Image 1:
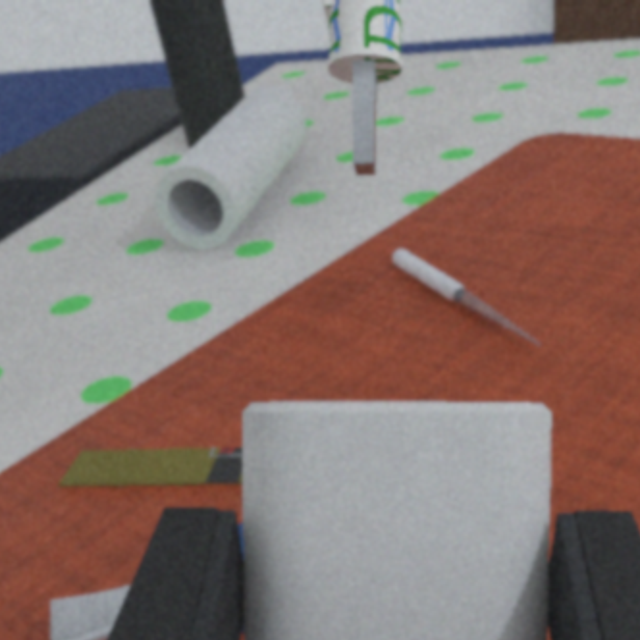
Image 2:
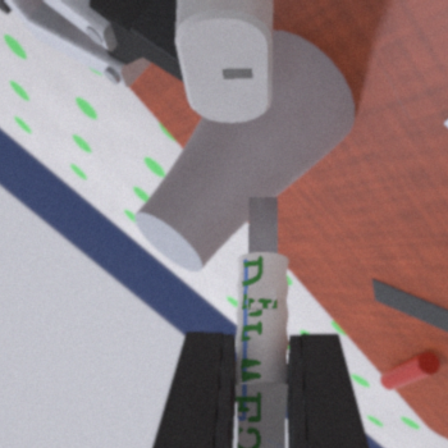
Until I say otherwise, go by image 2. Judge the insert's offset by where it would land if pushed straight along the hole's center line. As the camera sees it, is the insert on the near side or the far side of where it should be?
the near side
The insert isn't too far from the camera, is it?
No, it isn't.
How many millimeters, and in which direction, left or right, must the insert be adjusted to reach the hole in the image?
4.7 mm, left
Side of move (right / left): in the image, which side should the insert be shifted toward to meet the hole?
Left
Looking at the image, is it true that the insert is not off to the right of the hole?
No
